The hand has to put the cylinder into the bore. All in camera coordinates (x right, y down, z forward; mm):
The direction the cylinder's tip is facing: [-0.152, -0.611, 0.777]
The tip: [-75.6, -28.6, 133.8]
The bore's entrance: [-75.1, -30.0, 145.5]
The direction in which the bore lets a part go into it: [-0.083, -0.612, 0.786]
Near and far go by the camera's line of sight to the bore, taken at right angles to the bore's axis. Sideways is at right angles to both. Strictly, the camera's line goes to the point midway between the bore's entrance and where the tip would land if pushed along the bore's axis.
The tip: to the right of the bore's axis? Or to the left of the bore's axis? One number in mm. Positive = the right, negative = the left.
-5.3

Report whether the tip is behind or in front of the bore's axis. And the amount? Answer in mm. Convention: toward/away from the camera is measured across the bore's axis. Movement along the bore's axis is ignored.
In front, 3.2 mm

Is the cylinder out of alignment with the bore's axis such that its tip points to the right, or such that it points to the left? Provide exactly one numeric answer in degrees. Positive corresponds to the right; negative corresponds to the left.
-3
